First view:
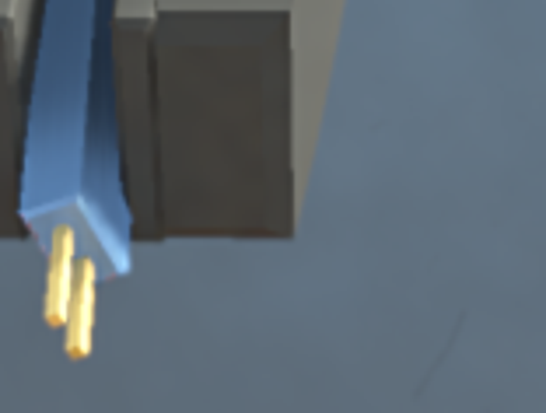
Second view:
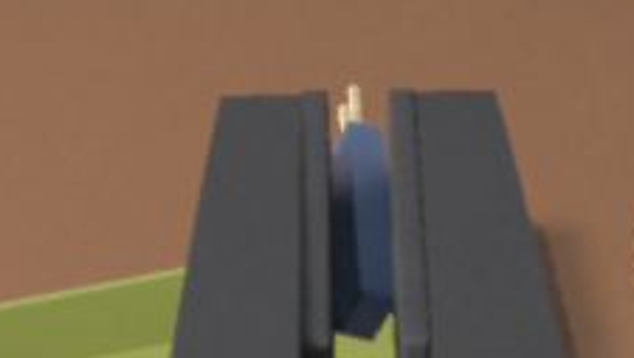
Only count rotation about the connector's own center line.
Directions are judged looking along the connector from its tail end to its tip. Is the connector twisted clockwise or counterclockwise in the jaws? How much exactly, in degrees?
22° clockwise

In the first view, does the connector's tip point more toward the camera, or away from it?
Toward

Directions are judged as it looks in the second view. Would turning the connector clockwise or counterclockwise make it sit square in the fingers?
Counterclockwise

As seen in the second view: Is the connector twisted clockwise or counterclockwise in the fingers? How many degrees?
22° clockwise

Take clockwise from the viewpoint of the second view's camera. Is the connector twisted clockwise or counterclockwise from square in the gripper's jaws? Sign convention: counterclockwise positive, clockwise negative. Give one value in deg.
-22
